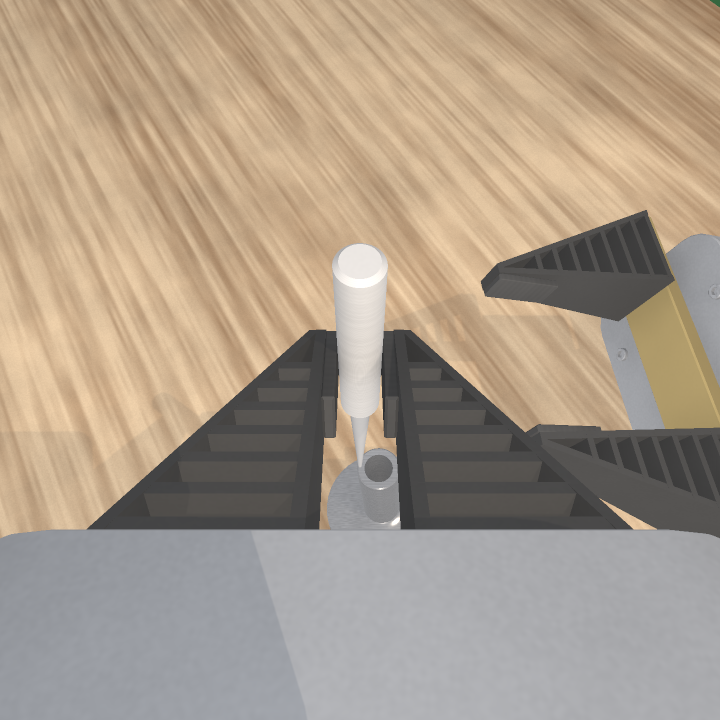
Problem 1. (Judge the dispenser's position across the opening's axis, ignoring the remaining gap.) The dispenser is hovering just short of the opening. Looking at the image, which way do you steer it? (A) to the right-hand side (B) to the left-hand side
A
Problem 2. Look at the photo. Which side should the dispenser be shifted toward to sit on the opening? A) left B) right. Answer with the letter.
B
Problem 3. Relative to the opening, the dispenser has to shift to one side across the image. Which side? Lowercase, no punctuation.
right
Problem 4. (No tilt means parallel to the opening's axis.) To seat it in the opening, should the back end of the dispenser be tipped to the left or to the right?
left
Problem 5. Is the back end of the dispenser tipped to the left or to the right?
right
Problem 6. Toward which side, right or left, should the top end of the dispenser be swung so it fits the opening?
left
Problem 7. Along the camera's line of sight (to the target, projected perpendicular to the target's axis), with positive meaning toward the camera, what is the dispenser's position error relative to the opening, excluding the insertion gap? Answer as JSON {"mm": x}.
{"mm": 2}
